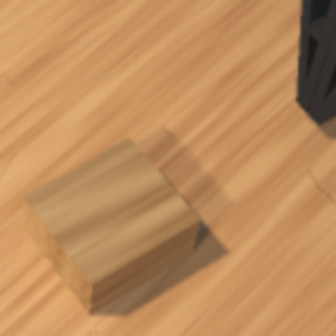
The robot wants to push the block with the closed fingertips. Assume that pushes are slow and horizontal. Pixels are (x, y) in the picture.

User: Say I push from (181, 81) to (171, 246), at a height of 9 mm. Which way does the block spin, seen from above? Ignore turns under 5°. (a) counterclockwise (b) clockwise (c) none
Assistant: b
